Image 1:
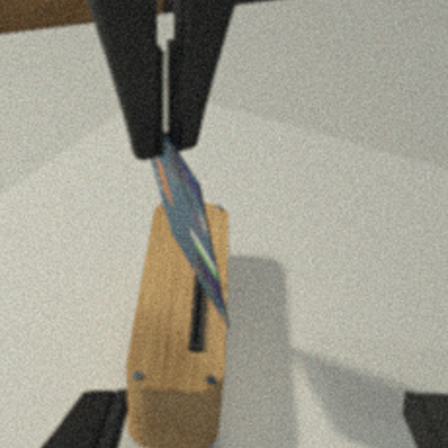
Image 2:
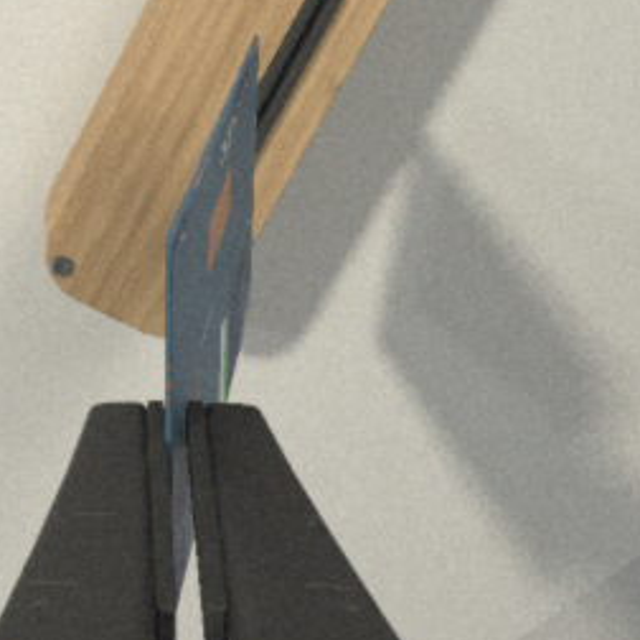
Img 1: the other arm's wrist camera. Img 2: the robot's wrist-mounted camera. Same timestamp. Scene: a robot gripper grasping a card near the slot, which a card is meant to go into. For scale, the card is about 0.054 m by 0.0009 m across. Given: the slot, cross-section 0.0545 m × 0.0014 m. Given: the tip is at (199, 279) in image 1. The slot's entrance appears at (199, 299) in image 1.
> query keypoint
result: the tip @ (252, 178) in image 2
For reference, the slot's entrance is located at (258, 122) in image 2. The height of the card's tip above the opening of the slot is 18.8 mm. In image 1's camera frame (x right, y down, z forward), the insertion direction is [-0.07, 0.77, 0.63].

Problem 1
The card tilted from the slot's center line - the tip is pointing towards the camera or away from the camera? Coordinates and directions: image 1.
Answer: away

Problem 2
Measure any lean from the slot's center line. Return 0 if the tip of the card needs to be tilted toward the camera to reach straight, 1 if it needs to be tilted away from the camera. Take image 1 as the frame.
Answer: 0

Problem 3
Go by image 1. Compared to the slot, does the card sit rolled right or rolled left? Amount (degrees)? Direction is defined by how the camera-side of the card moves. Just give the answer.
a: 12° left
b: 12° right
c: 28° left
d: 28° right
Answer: d

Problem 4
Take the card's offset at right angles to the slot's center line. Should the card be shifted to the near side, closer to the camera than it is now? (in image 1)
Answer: No

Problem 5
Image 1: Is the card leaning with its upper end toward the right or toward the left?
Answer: Its upper end is leaning toward the left.

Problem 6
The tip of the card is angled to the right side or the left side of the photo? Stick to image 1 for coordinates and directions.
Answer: It is angled to the right side.

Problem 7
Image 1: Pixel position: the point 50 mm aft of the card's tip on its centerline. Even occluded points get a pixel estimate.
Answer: (179, 201)

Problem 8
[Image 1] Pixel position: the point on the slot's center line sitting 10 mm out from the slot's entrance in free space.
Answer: (200, 281)

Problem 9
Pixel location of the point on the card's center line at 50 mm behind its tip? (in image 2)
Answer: (213, 305)

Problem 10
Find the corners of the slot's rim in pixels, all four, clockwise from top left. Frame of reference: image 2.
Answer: (319, 2), (326, 5), (198, 238), (192, 235)

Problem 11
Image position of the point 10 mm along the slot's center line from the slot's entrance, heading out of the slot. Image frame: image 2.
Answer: (268, 130)

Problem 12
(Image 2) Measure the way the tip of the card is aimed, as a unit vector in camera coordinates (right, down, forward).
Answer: [0.24, -0.39, 0.89]

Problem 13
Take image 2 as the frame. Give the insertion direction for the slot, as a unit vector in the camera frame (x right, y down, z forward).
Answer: [-0.05, -0.22, 0.97]

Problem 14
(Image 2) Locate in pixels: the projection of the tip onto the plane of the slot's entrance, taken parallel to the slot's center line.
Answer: (234, 160)

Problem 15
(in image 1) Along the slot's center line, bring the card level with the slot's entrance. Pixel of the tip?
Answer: (197, 312)

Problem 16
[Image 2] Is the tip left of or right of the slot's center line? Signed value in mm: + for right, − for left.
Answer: -4.5

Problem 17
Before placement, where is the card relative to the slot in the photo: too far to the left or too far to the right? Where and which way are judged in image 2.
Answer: It's too far to the left.

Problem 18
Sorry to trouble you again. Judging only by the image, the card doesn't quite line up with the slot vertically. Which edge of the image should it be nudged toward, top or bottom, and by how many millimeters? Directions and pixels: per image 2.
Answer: Top, 7.6 mm

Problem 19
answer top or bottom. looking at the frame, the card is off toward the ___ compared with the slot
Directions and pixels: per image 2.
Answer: bottom
